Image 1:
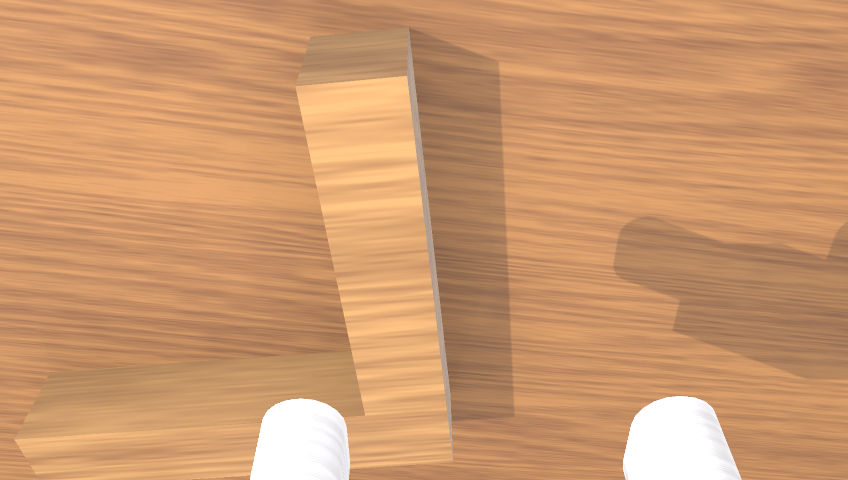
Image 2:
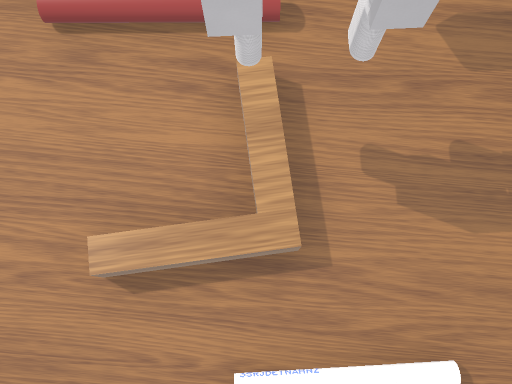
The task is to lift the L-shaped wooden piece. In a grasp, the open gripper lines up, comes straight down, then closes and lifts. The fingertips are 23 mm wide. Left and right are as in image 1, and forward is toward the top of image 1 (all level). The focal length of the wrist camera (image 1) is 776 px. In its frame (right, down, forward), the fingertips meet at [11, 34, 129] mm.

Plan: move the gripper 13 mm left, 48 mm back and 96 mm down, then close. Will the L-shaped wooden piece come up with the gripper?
Yes.

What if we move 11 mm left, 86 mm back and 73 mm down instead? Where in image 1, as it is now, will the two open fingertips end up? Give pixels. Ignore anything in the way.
[346, 435] and [496, 434]

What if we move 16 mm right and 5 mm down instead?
[444, 419] and [713, 418]

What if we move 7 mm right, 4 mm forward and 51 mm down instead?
[399, 240] and [612, 238]

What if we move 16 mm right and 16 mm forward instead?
[448, 371] and [747, 369]

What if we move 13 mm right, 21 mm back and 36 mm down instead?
[427, 373] and [637, 371]

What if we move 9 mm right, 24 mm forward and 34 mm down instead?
[402, 207] and [653, 205]
